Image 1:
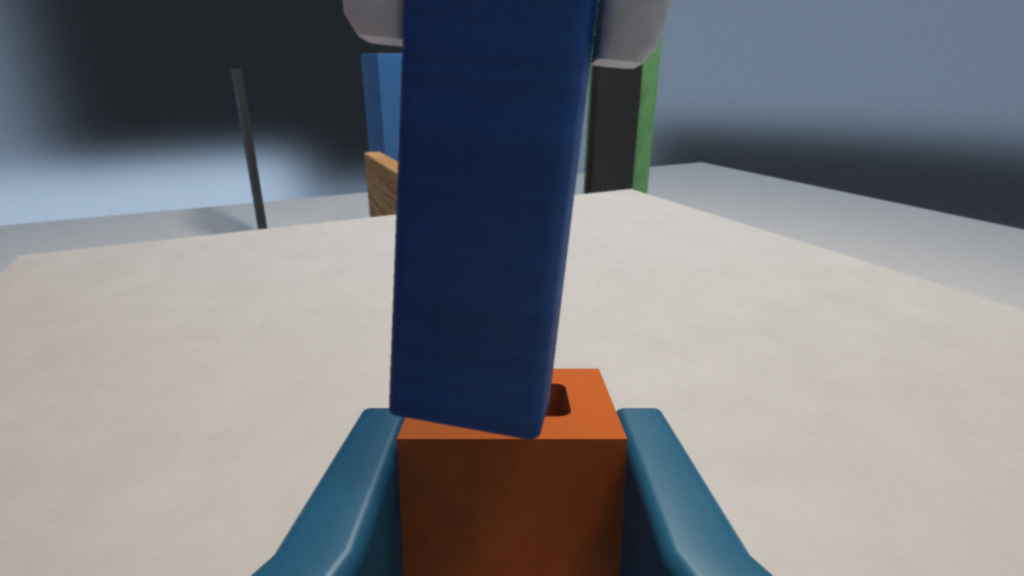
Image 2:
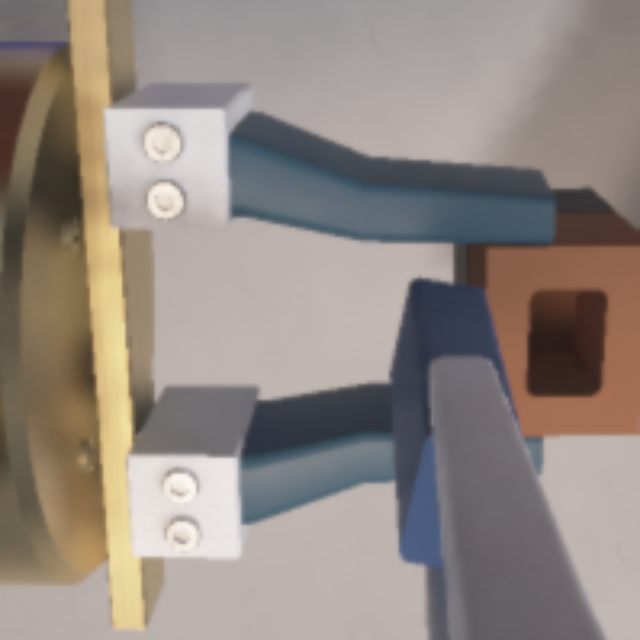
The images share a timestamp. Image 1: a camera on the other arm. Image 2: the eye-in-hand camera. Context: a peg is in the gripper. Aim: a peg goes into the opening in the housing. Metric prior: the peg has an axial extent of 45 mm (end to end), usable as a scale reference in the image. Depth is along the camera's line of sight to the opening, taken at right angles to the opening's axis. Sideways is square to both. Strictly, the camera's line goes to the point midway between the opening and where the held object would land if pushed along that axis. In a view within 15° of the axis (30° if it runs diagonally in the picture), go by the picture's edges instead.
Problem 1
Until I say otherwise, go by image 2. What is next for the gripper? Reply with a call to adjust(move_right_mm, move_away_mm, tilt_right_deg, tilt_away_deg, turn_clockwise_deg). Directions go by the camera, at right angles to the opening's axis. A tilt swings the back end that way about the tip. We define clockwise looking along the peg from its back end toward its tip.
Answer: adjust(16.1, 12.4, 4, -4, -11)

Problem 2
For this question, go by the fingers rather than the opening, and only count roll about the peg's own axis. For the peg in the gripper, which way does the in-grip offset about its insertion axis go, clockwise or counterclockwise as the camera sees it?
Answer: clockwise

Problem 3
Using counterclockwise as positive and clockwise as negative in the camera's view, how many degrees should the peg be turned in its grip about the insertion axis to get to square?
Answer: +11°
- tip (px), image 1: (472, 403)
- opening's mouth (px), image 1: (511, 398)
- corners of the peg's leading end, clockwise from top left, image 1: (419, 372), (551, 394), (538, 441), (384, 413)
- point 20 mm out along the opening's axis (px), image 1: (511, 265)
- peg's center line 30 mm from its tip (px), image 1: (495, 120)
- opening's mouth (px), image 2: (566, 343)
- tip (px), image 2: (437, 335)
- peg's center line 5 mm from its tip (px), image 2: (439, 350)
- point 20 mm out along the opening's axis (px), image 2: (596, 392)
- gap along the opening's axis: 8.5 mm
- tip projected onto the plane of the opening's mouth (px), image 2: (431, 317)
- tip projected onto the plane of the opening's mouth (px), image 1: (474, 472)

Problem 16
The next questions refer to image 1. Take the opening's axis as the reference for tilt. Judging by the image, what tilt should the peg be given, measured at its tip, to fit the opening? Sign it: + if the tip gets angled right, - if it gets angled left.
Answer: 5°

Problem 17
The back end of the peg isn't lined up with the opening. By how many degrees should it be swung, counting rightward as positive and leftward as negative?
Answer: -5°
